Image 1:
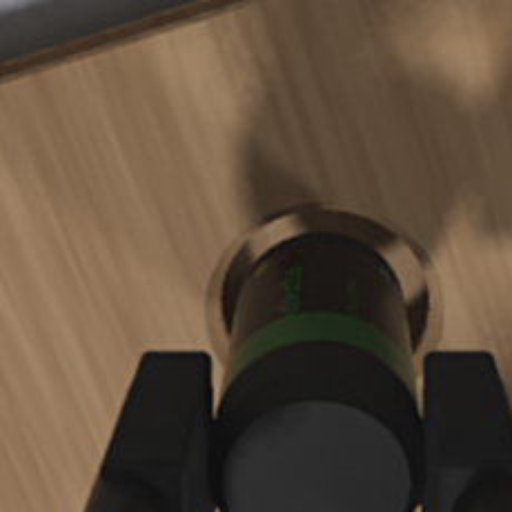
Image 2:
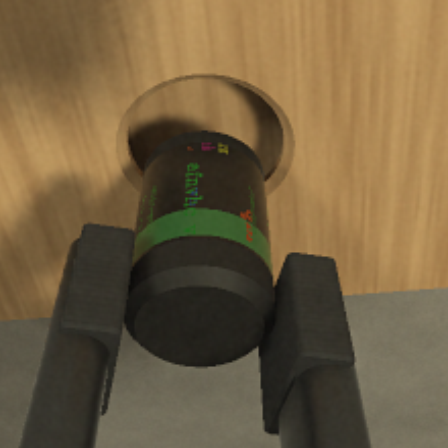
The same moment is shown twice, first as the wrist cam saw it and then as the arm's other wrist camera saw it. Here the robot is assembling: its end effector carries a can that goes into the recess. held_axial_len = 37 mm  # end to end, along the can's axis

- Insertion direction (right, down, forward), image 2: [-0.01, -0.58, 0.81]
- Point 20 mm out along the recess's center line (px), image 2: (204, 220)
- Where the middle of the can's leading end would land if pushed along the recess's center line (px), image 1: (321, 291)
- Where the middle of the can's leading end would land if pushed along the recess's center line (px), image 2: (204, 164)
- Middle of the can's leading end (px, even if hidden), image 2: (204, 172)
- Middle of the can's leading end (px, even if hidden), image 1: (321, 300)
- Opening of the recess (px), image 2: (205, 150)
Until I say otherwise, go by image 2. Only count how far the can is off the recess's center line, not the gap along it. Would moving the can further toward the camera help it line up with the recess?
Yes
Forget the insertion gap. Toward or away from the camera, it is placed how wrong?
Too far away from the camera
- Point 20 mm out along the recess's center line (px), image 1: (322, 397)
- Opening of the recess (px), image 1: (324, 313)
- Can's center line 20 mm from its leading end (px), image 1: (319, 384)
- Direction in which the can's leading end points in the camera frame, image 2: [-0.01, -0.58, 0.82]
